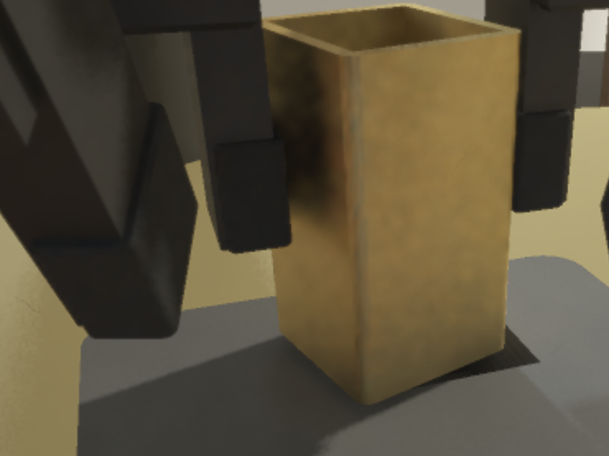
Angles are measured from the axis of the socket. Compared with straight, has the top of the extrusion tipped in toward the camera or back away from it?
It has tipped 2 degrees in toward the camera.
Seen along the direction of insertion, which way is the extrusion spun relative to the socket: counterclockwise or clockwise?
It's spun counterclockwise.
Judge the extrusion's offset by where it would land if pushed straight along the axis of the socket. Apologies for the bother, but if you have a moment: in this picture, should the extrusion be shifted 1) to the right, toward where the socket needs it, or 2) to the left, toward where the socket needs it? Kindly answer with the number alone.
1
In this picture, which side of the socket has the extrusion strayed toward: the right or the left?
It has strayed toward the left.
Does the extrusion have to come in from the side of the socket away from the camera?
No
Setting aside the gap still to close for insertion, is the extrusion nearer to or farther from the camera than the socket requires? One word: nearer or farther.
nearer
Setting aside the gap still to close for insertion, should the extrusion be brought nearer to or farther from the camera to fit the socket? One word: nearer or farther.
farther
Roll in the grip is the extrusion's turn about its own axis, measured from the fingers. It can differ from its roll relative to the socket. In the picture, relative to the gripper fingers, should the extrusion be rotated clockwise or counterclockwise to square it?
It should be rotated clockwise.
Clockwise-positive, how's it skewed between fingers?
-16°
